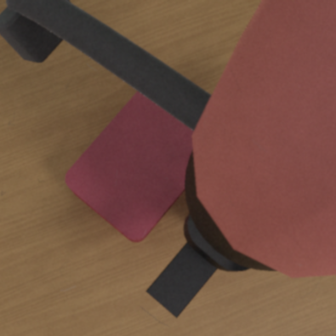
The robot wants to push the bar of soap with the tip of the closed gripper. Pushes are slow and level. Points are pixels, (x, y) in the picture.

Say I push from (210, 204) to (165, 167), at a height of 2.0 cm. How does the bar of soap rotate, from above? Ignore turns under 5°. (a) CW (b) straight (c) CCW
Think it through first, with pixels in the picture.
In the picture, it goes mostly left.
The center of mass is at (148, 158).
The push's line passes through the center of mass.
Pushing left, through the center of mass, slides it with almost no turn.
Answer: b
